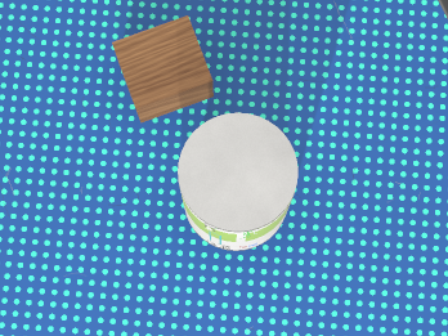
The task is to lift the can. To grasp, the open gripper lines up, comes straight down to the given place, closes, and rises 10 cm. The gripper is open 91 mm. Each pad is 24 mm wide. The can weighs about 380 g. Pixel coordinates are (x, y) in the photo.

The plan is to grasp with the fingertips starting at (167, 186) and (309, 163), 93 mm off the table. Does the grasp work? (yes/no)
yes
